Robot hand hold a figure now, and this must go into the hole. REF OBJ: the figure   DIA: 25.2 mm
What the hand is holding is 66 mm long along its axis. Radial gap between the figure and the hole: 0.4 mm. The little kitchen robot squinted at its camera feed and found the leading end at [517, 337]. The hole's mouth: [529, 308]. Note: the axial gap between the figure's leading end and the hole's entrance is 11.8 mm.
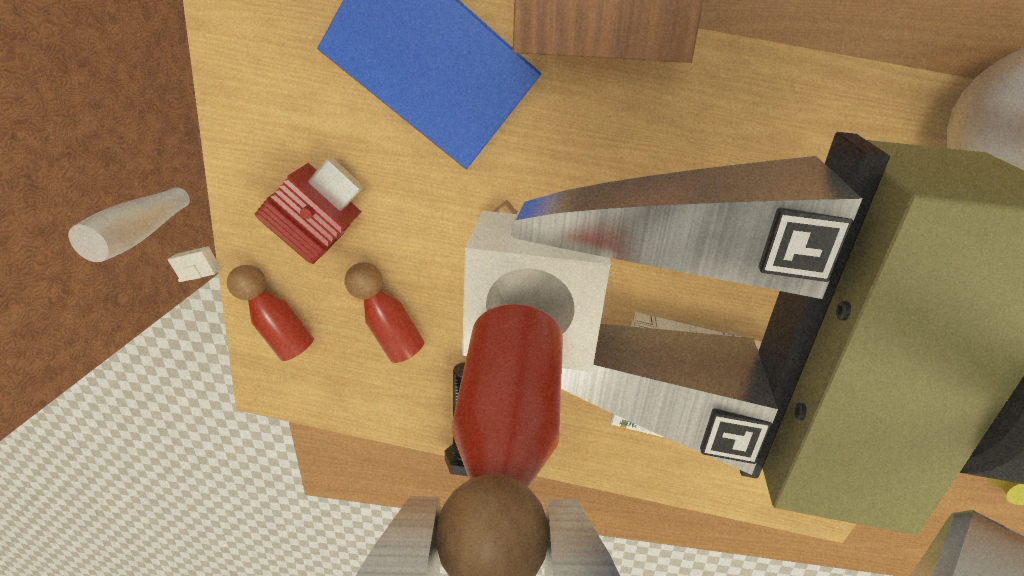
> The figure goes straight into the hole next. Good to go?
Not yet. Swing the figure's rear end 3° left and 11° to the near side, pivoting on its leading end. Shift the figure 1.9 mm right and 2.8 mm to the near side. Then push it straight in.
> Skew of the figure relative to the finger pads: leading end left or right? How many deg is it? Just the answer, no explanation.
right, 5°
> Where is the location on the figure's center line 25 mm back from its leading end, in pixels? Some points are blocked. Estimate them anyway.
[508, 411]
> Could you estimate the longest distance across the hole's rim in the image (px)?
89 px
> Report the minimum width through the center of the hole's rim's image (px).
75 px
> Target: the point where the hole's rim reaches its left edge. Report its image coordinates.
[486, 299]
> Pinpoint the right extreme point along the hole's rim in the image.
[573, 316]
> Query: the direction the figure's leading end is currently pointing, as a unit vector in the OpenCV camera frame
[0.10, -0.65, 0.75]
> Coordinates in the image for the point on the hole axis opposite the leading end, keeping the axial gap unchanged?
[525, 330]
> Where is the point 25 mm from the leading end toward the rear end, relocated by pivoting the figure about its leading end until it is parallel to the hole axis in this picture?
[505, 396]
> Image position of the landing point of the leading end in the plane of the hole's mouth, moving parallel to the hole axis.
[522, 314]
